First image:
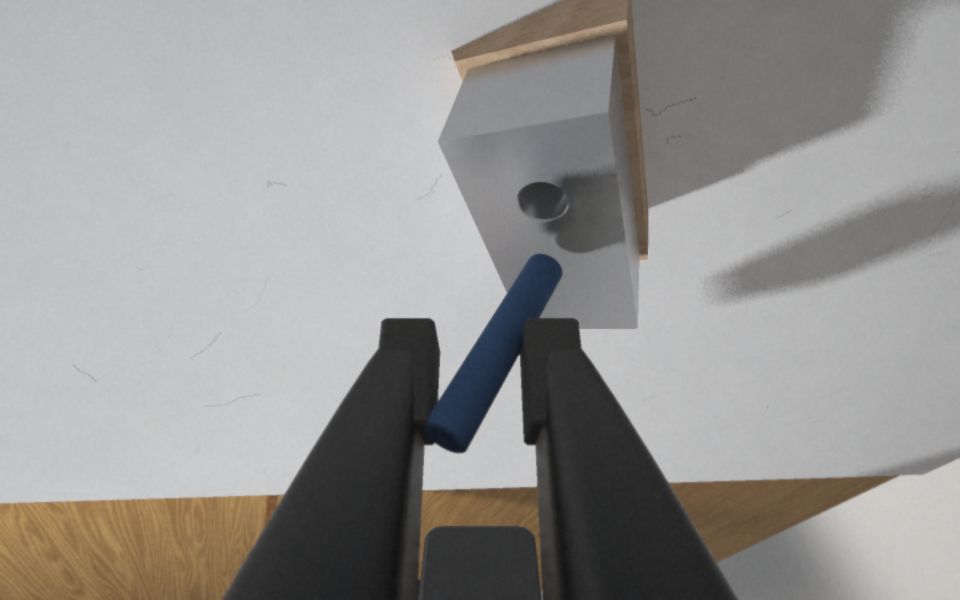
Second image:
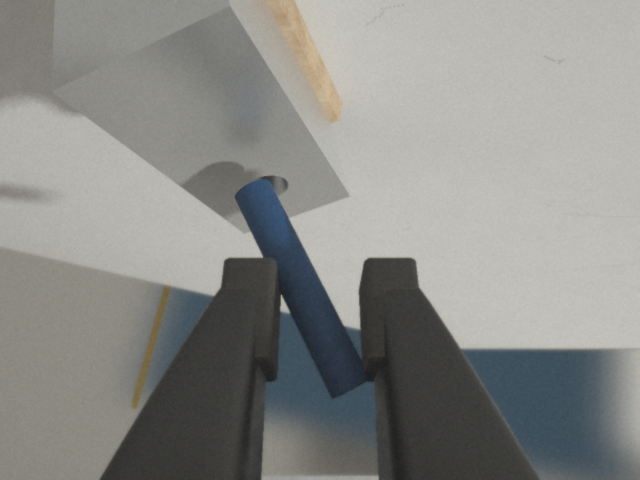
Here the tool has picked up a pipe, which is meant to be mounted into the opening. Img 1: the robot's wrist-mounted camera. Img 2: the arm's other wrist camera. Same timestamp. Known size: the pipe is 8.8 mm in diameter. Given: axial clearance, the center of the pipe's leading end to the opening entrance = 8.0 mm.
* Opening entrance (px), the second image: [266, 188]

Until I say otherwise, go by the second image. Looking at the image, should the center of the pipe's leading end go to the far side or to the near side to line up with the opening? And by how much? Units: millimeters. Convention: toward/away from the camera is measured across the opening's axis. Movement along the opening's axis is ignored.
Far side, 12.9 mm

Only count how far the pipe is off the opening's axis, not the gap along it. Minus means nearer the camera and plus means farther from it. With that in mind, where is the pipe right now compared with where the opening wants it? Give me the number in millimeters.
-12.9 mm
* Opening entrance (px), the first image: [542, 202]
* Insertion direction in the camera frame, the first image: [0.21, -0.80, 0.56]

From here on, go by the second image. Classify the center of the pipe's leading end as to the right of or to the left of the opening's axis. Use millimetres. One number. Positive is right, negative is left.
-3.3

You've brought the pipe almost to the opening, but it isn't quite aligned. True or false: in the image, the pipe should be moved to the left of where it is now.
False
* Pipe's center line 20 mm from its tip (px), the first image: [509, 328]
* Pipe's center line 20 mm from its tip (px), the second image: [291, 267]
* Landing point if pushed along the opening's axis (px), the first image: [548, 243]

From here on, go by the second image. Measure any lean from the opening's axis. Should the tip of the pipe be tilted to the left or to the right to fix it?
The tip should be tilted to the right.

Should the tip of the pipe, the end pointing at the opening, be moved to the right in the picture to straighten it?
Yes
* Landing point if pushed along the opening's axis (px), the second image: [247, 161]

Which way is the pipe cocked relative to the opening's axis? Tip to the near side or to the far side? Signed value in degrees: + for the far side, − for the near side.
-6.5
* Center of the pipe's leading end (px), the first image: [544, 268]
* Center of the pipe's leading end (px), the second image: [252, 190]
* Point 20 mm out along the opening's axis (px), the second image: [279, 258]

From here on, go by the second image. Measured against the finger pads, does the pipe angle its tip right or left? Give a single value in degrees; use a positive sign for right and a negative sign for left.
-26.7
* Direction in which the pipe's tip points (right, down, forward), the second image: [-0.45, -0.85, 0.26]
